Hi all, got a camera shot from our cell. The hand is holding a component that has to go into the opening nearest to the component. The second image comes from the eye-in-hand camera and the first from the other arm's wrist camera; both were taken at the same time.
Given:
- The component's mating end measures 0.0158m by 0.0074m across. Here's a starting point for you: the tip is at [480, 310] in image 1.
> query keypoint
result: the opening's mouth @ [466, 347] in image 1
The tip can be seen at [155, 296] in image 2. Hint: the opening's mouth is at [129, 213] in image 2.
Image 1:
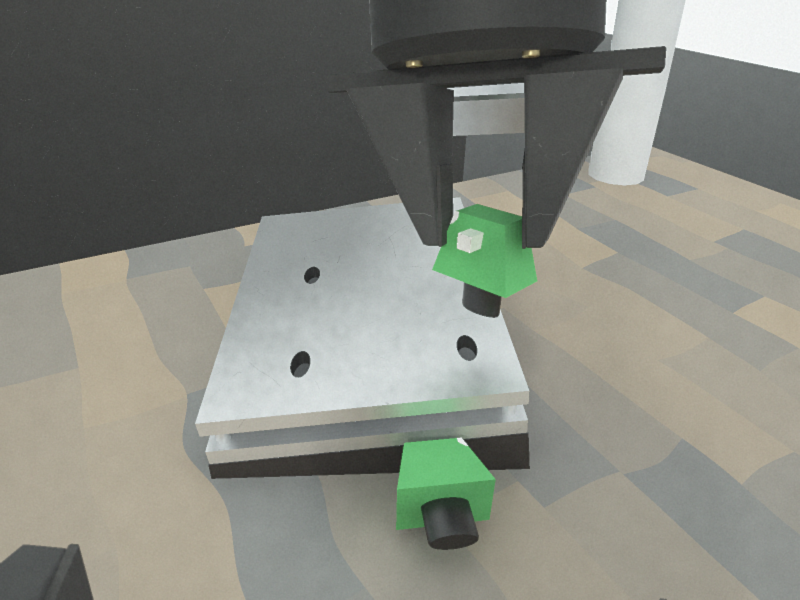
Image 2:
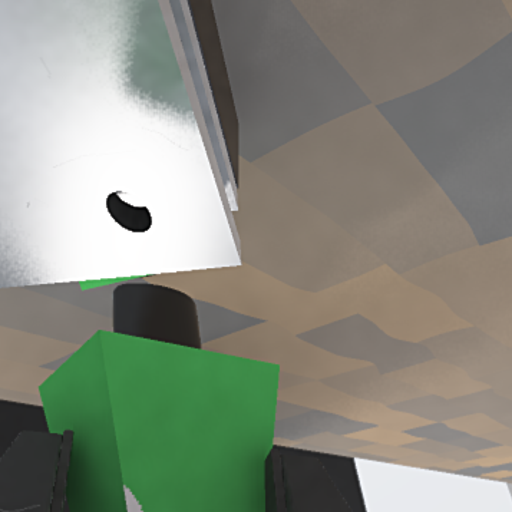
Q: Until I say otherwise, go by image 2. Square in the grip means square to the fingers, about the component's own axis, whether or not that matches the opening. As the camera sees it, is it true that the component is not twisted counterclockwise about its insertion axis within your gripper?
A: Yes

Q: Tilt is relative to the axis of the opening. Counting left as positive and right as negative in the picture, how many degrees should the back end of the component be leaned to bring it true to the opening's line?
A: 4.9°

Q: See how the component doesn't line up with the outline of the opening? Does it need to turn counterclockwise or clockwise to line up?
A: clockwise

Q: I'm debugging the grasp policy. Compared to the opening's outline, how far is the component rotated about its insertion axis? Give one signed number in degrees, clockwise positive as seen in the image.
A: -44.1°

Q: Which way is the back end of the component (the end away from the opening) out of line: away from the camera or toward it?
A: Toward it

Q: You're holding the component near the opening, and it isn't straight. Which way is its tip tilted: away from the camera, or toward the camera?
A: away

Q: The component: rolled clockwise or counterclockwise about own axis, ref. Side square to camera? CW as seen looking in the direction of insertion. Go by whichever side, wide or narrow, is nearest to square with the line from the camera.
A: clockwise

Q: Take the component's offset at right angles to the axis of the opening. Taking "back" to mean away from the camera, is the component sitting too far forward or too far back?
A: too far forward

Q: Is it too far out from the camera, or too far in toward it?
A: Too far in toward the camera, 1.2 mm.
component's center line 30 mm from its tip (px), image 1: [488, 231]
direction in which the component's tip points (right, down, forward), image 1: [-0.04, 0.90, 0.44]
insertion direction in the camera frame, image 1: [0.08, 0.84, 0.54]
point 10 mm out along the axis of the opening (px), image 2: [127, 263]
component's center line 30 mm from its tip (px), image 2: [170, 493]
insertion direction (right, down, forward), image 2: [-0.01, -0.83, 0.56]
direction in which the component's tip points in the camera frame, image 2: [-0.11, -0.74, 0.66]
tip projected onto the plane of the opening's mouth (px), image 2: [157, 210]
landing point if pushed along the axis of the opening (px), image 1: [480, 346]

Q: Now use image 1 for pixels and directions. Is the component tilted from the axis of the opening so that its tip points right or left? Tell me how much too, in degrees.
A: left, 6.0°
